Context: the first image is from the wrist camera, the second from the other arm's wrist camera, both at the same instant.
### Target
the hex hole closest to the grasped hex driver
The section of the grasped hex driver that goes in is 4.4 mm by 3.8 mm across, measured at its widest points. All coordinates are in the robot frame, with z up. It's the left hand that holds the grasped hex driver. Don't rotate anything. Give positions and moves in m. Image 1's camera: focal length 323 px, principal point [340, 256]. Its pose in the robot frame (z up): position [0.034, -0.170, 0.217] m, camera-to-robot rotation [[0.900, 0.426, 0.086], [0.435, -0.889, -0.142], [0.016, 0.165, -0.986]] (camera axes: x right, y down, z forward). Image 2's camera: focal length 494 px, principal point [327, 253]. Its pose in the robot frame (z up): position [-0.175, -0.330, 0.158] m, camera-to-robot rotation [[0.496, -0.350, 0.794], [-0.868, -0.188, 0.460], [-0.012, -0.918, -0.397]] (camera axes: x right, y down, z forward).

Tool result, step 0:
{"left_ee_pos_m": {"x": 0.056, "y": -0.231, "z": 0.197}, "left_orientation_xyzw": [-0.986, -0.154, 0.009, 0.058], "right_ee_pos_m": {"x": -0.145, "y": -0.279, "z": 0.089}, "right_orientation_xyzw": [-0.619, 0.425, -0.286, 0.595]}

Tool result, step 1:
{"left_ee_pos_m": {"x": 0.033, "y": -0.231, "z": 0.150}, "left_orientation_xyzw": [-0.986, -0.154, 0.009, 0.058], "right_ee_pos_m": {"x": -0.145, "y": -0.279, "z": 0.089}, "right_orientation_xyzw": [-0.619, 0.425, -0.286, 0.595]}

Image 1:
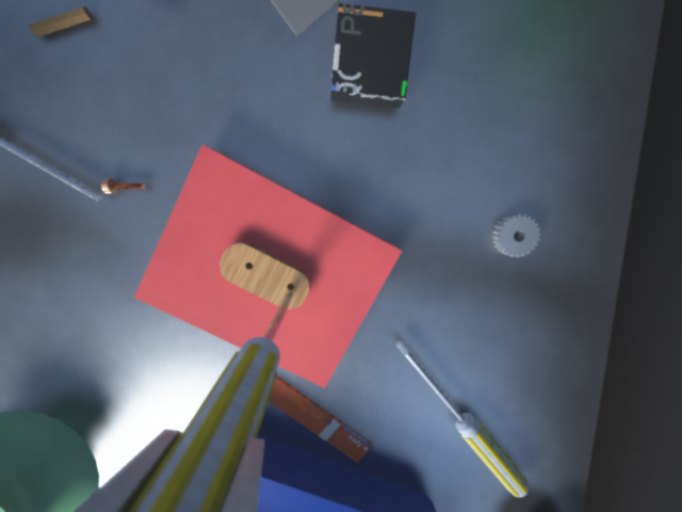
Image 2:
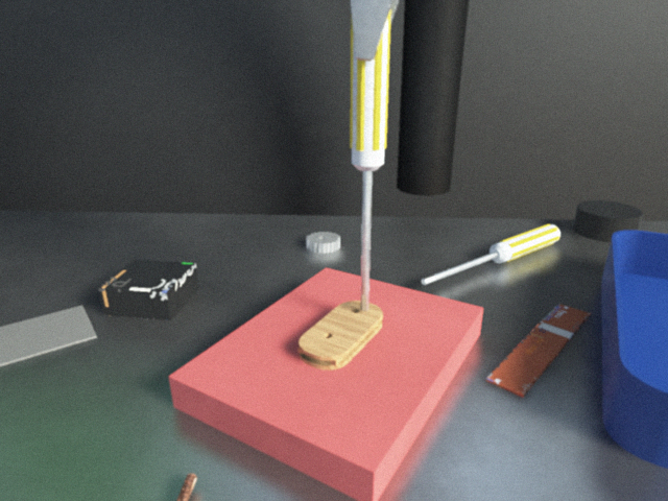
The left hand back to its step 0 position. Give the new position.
{"x": 0.056, "y": -0.231, "z": 0.197}
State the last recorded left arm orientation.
[-0.986, -0.154, 0.009, 0.058]
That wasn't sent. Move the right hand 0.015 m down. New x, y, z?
{"x": -0.145, "y": -0.279, "z": 0.074}
